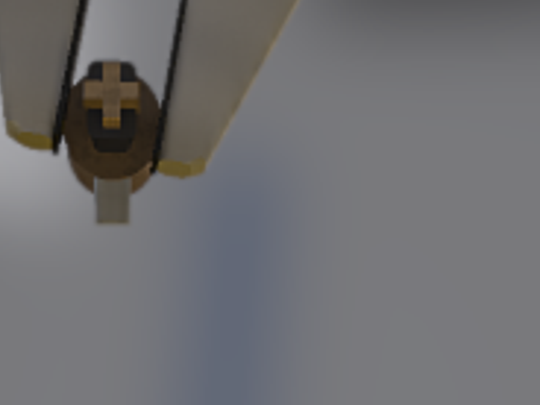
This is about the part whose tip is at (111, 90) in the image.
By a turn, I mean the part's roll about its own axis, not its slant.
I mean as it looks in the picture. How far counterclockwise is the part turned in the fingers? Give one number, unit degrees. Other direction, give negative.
10
